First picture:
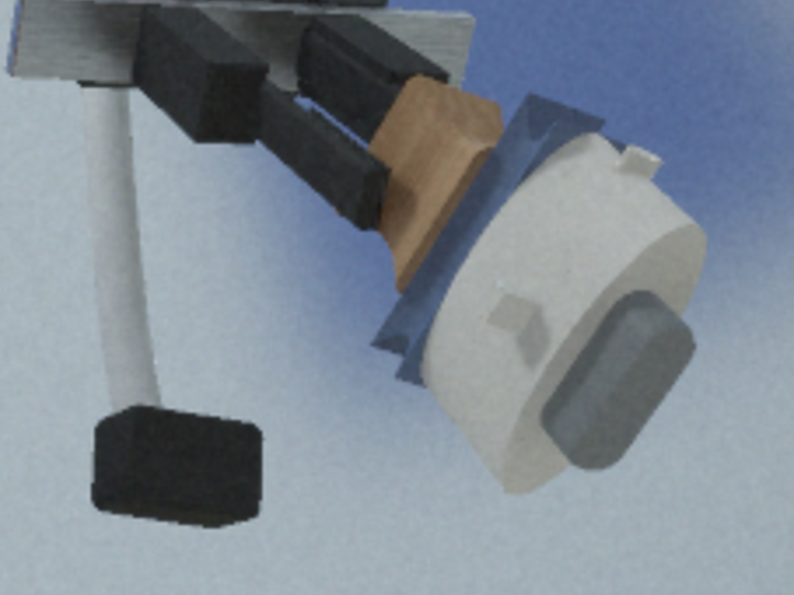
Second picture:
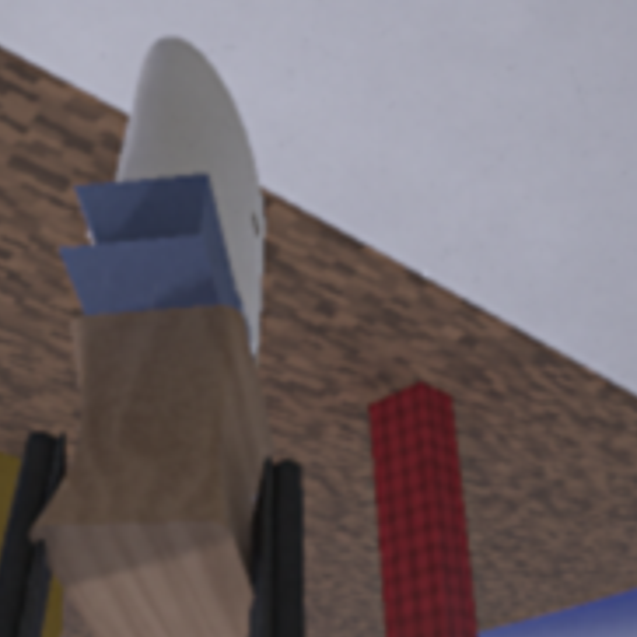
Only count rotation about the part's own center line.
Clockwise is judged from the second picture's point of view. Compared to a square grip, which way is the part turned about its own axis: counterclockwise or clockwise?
counterclockwise
